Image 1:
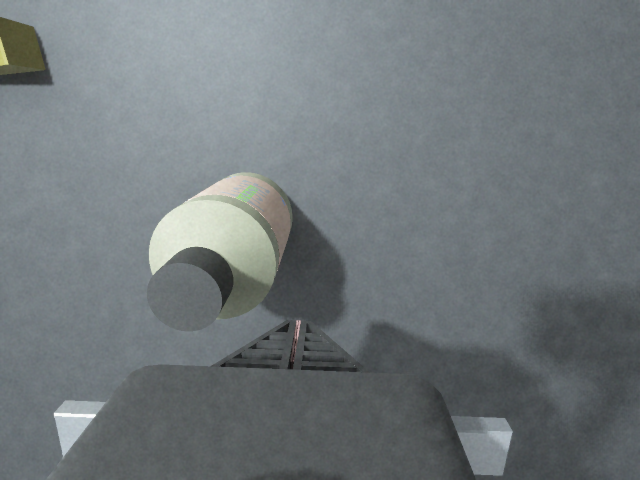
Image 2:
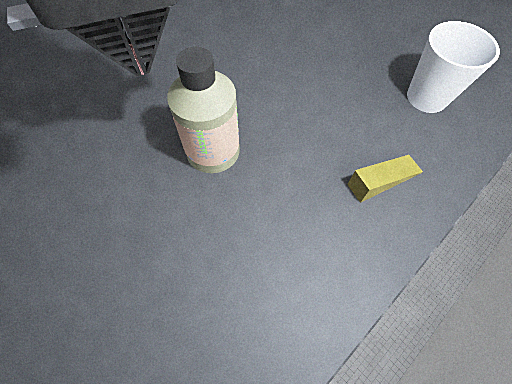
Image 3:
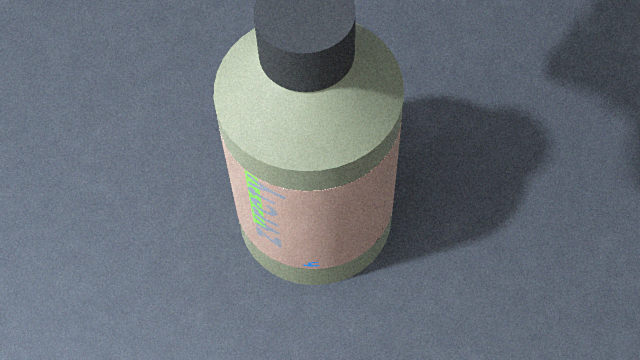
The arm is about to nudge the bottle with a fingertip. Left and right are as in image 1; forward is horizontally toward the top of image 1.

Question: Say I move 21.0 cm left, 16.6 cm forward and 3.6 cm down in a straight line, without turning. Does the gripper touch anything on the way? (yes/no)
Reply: yes
